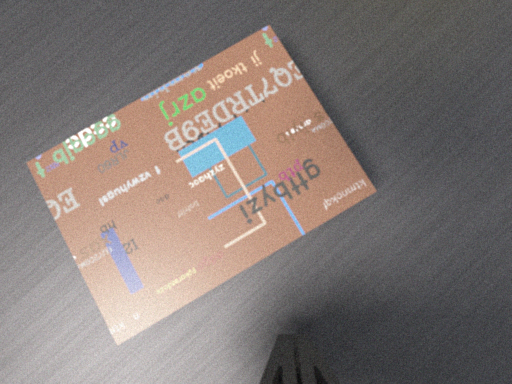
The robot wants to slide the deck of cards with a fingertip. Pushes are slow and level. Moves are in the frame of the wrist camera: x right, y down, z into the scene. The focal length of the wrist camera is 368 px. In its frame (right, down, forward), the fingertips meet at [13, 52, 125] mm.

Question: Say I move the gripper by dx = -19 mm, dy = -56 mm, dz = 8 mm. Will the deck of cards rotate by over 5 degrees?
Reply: Yes

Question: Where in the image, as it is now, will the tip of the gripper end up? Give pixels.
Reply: [237, 181]

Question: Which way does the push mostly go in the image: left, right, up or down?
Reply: up

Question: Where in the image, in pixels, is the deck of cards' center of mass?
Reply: [202, 181]

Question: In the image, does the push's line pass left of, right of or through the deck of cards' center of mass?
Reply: Right of it
